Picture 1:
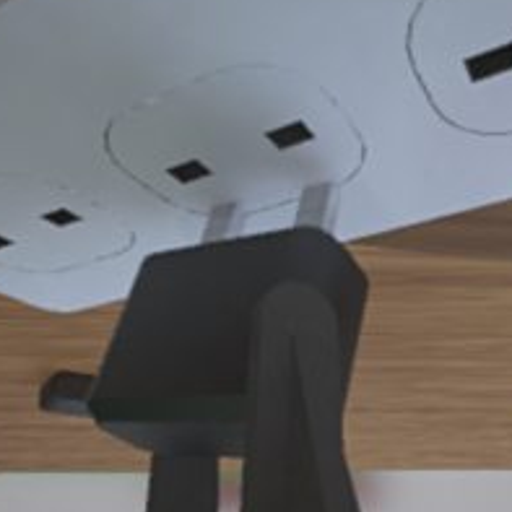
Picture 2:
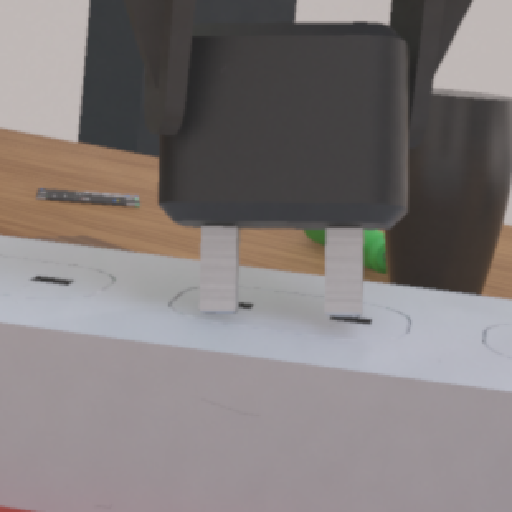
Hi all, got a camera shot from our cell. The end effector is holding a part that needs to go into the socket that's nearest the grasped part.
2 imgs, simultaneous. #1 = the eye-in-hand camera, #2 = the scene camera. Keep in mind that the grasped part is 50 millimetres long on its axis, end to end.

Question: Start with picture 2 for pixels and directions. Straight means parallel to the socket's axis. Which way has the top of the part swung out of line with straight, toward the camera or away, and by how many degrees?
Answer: Away from the camera, 13°

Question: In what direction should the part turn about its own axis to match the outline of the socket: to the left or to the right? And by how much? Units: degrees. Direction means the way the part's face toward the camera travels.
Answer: 0°

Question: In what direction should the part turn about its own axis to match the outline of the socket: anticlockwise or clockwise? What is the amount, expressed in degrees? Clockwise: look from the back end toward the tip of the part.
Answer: 0°

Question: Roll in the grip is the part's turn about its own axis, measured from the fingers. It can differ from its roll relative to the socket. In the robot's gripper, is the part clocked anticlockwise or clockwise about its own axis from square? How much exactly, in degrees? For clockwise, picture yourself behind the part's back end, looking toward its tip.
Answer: Clockwise, 31°

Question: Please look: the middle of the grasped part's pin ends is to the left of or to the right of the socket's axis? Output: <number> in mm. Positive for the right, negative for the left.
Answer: -1.8

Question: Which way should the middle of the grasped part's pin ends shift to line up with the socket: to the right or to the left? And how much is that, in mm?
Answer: Right, 1.8 mm

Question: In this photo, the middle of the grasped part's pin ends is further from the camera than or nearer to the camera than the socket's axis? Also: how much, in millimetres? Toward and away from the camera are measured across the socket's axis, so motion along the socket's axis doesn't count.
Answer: Nearer, 12.5 mm

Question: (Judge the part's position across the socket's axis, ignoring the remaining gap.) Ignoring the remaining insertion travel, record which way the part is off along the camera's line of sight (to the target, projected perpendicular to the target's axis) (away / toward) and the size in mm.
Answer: Toward, 12.5 mm

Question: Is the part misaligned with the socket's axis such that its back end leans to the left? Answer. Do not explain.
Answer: Yes

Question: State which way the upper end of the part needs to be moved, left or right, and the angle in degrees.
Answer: Right, 5 degrees
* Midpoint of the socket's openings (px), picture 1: (237, 154)
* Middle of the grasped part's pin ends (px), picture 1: (275, 199)
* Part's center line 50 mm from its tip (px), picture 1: (203, 439)
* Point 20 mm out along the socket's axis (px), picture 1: (232, 256)
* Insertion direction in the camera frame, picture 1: [-0.01, -0.96, 0.28]
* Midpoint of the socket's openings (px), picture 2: (291, 311)
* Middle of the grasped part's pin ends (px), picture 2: (281, 314)
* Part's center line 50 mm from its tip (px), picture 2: (286, 34)
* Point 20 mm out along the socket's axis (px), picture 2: (301, 203)
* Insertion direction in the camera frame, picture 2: [-0.09, 0.99, 0.08]
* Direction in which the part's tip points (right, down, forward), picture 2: [-0.02, 0.99, -0.15]
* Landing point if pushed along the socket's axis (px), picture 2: (279, 325)
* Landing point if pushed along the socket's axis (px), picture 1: (275, 190)

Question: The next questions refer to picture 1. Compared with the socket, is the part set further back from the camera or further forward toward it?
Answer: Further back

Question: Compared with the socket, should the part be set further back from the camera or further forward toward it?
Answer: Further forward
